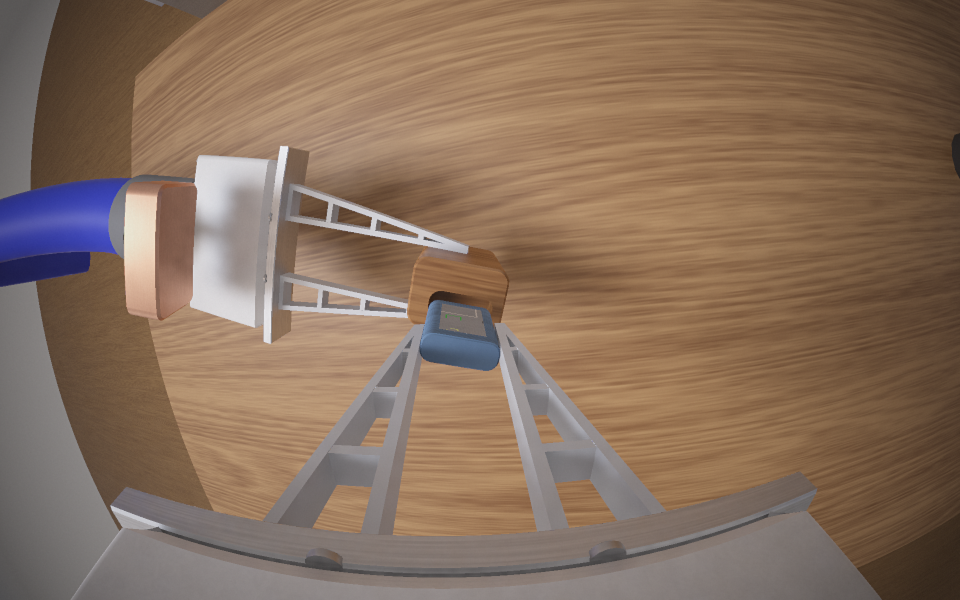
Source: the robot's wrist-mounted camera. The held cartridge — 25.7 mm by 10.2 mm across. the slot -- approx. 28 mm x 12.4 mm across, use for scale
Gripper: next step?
It's lined up and straight, so guide it straight in.
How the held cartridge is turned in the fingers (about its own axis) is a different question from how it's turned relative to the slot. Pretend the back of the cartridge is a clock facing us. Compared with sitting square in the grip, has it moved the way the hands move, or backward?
It has moved the way the hands move, 11°.
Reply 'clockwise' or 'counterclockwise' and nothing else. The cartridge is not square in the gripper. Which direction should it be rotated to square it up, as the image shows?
counterclockwise
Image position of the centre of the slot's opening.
(460, 308)
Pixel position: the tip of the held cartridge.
(459, 315)
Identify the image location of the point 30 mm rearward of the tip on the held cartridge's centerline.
(459, 342)
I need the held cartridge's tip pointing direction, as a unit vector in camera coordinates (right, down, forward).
[-0.05, -0.27, 0.96]
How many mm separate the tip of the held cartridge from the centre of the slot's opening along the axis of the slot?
9.8 mm
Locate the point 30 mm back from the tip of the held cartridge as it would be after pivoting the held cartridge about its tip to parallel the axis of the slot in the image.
(459, 342)
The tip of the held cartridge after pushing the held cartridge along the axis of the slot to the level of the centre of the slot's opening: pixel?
(459, 308)
